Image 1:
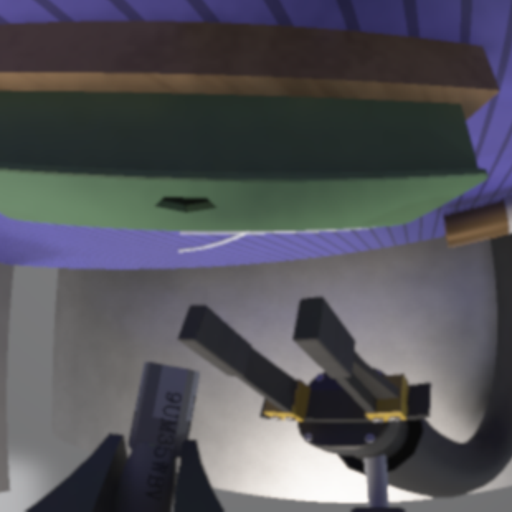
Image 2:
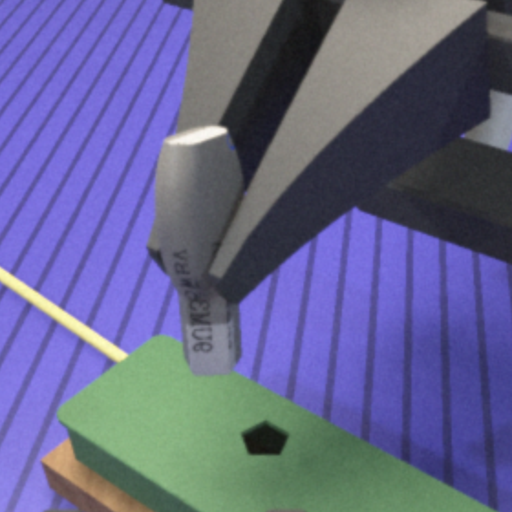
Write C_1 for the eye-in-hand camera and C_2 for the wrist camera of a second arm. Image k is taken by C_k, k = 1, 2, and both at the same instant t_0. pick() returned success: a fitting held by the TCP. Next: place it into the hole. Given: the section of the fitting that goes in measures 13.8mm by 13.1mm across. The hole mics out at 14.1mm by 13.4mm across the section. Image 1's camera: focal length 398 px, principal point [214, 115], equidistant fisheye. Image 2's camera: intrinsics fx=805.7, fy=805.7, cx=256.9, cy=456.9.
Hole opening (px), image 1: [185, 204]
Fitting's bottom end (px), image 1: [171, 366]
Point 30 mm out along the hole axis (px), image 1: [183, 343]
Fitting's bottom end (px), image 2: [212, 363]
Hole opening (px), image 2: [265, 438]
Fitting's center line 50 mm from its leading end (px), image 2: [196, 141]
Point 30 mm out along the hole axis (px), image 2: [263, 357]
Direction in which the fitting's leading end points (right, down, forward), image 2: [0.03, 0.82, 0.58]
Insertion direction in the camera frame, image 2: [0.02, 0.66, 0.75]
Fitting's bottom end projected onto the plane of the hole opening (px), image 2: [221, 466]
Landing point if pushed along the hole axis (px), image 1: [174, 219]

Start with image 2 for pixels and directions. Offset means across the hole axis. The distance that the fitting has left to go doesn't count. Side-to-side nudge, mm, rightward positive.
12.3 mm

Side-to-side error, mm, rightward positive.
-12.3 mm

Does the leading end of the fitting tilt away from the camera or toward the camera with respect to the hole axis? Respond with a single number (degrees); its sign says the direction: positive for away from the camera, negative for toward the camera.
-14

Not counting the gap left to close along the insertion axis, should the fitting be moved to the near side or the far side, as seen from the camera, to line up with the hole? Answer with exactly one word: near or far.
far

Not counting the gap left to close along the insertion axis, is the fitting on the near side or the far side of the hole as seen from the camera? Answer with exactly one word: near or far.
near

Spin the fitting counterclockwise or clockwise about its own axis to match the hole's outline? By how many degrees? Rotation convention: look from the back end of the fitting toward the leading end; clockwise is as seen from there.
Clockwise, 3°

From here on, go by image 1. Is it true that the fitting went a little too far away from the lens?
Yes
